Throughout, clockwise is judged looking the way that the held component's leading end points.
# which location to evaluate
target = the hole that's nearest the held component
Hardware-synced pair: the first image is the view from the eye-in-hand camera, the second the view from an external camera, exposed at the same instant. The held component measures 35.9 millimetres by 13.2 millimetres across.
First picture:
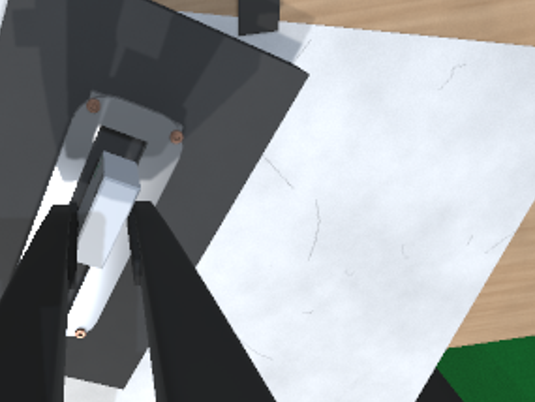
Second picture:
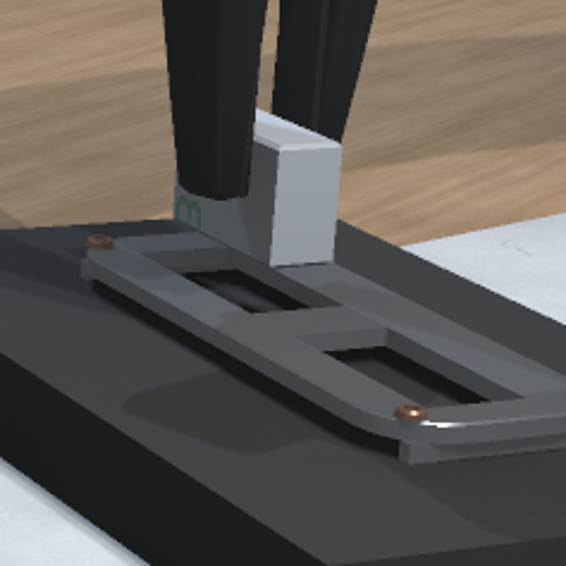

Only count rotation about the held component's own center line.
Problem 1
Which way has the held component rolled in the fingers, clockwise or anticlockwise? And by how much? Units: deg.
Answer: 23 degrees clockwise

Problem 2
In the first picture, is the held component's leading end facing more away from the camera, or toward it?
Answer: Away
